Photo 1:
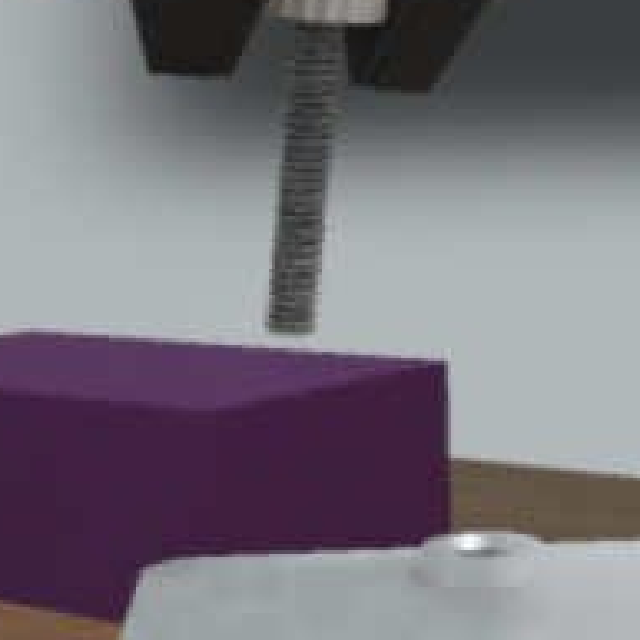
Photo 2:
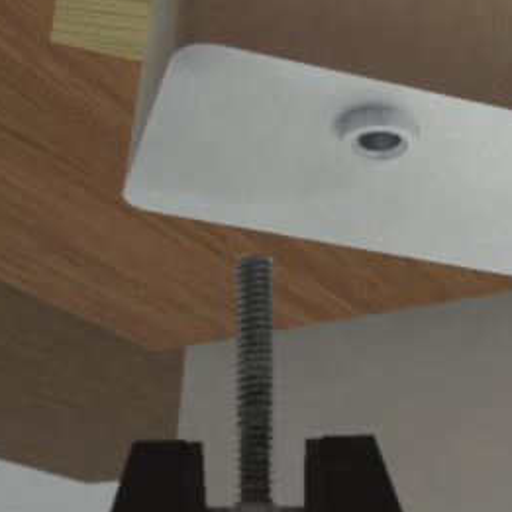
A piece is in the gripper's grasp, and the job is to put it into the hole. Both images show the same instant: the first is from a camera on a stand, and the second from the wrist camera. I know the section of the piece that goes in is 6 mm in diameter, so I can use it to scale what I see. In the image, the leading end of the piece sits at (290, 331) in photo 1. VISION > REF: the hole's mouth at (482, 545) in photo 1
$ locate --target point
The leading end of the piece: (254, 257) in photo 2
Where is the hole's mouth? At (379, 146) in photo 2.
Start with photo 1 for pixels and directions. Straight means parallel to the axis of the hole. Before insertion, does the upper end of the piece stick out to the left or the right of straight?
right

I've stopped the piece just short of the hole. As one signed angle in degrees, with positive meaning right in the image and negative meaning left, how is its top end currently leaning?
6°

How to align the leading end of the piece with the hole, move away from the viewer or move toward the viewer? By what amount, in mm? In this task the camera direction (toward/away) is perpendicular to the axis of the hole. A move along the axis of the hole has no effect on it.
0.6 mm away

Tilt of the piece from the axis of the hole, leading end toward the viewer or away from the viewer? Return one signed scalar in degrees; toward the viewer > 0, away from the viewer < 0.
-8
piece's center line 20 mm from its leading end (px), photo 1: (305, 154)
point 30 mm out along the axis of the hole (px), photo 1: (477, 279)
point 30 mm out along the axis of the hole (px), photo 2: (381, 312)
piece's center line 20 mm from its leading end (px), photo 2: (254, 392)
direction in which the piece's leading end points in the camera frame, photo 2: [-0.01, -0.94, 0.34]
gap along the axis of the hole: 24.7 mm
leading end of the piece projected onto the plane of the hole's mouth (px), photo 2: (262, 121)
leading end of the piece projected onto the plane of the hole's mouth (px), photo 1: (294, 552)

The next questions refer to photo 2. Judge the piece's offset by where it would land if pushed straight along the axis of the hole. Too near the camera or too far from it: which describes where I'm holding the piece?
Too near the camera.

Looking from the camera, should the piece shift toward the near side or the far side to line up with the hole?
Far side
